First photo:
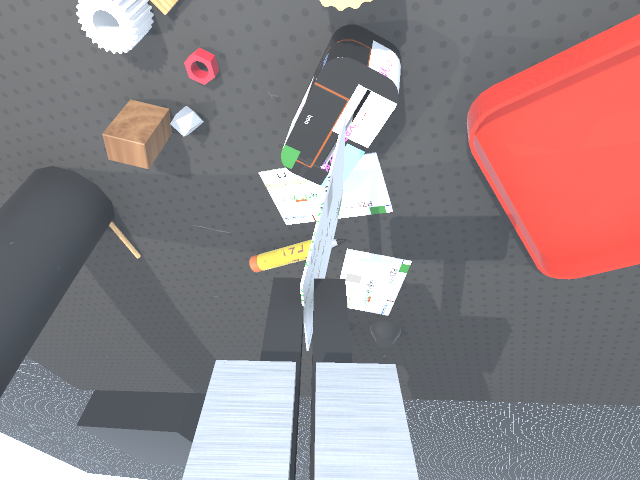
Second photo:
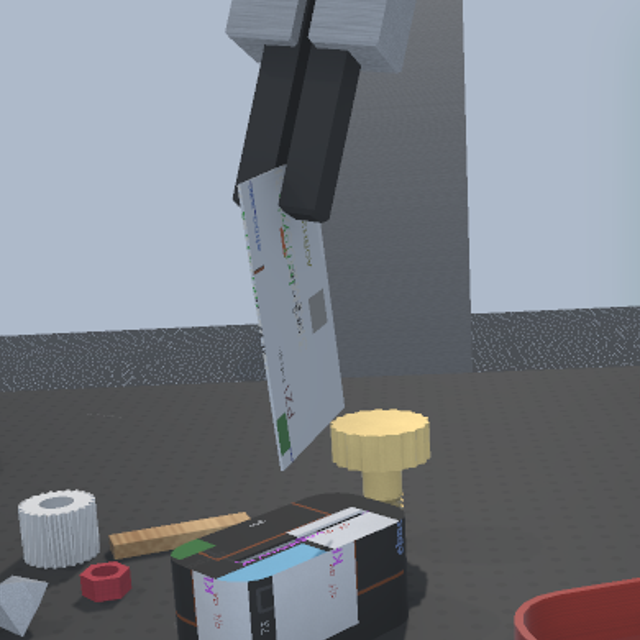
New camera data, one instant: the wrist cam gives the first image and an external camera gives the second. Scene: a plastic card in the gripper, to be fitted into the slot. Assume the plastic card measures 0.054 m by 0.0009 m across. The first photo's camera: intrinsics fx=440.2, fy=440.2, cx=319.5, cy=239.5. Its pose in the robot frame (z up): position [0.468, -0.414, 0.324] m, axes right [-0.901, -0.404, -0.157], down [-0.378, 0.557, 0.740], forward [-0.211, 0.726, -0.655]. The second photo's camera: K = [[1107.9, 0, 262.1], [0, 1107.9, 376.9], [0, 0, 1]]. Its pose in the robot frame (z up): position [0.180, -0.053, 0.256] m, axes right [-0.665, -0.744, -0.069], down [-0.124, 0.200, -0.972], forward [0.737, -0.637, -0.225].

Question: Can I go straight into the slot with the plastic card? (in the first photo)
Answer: Not yet. Swing the plastic card's tail end 6° towards the camera, pivoting on its tip. Roll it 24° clockwise, as seen from its tail end. Shift the plastic card 2.3 mm left and 6.1 mm away from the camera. Then slide it straight in.

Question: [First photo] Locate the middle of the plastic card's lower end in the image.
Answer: (343, 160)

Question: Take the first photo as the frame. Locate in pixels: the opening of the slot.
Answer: (344, 132)

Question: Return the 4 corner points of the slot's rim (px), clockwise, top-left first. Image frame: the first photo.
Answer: (367, 90), (370, 92), (325, 167), (321, 166)

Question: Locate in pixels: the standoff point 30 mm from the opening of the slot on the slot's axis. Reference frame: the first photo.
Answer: (336, 167)

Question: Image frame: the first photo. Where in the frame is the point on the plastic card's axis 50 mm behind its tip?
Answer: (323, 244)

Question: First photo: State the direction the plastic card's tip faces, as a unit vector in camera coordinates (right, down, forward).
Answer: [0.19, -0.80, 0.57]

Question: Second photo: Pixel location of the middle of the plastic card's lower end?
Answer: (314, 437)

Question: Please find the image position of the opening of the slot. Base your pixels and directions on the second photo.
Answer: (305, 535)

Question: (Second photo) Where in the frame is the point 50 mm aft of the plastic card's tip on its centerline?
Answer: (293, 285)

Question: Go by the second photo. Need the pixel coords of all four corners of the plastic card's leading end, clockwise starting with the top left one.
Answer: (340, 409), (343, 409), (285, 469), (282, 469)

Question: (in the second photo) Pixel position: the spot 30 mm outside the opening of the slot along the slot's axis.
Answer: (299, 445)

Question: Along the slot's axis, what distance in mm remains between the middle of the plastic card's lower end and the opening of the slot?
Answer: 31.2 mm

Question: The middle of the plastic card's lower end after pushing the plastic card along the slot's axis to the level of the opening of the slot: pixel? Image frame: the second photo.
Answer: (320, 529)

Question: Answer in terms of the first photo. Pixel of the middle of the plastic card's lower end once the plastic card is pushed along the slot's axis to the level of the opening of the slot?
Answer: (350, 123)
